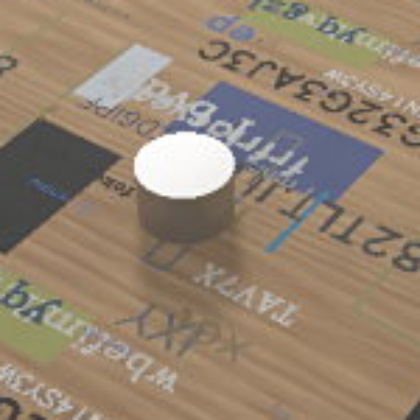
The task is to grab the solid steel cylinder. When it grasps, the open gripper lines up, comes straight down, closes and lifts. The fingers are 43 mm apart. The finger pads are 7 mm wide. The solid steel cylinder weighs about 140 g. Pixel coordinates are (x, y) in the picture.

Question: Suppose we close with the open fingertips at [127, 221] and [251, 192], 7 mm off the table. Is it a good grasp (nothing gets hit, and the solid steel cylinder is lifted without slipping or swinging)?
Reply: Yes
